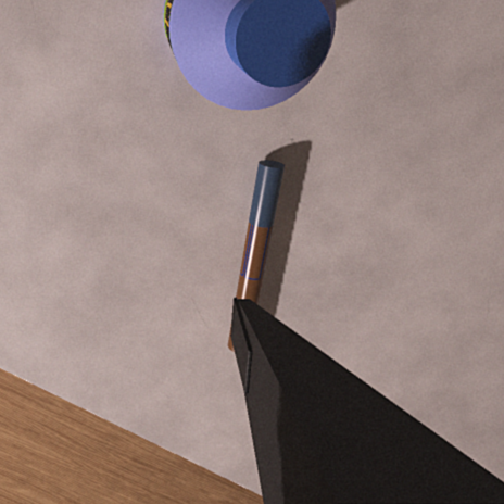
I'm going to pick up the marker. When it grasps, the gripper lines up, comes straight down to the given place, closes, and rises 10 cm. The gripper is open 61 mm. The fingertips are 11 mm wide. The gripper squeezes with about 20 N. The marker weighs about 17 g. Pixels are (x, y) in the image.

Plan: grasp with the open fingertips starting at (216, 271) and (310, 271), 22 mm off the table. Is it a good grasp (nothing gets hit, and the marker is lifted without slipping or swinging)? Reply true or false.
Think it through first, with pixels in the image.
Way in: clear.
Between the pads: nothing. They close 6 mm short of it.
Answer: false
